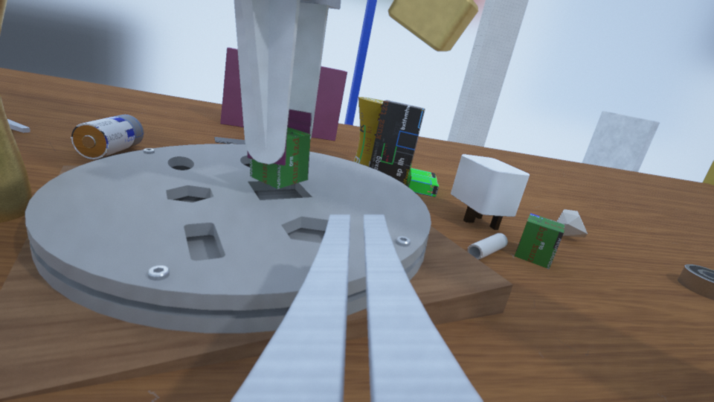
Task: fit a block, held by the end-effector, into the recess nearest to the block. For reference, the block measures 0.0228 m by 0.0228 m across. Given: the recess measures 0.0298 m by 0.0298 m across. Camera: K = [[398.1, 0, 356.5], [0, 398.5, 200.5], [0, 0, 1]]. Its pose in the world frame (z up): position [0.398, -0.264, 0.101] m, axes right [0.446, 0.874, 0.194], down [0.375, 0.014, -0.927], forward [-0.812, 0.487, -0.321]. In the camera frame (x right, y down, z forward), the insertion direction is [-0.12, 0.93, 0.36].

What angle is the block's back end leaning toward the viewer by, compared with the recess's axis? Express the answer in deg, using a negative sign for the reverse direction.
2

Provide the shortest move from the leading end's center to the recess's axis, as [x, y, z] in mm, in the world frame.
[-1.9, 1.0, 0.1]

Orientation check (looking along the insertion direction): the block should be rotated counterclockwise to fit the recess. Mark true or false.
False

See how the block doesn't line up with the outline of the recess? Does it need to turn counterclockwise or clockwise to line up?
clockwise

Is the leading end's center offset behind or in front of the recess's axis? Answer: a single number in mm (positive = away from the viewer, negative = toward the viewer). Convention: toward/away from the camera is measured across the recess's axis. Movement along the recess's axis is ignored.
-2

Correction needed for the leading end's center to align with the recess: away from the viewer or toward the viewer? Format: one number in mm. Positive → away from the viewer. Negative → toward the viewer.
2

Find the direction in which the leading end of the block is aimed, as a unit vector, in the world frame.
[-0.02, 0.11, -0.99]

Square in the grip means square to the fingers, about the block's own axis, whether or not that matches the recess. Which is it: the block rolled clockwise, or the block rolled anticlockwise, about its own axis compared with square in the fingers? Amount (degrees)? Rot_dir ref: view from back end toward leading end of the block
20 degrees clockwise

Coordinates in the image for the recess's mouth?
(279, 189)

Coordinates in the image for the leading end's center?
(279, 178)

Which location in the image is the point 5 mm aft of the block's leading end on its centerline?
(279, 170)

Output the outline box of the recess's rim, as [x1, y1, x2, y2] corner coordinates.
[247, 179, 312, 200]

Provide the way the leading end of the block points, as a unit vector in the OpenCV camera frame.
[-0.10, 0.92, 0.39]

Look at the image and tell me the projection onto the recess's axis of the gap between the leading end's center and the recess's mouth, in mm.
7

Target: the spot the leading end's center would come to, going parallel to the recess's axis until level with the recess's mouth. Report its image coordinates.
(278, 190)

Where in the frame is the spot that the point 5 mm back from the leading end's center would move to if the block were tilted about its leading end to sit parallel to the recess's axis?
(279, 169)
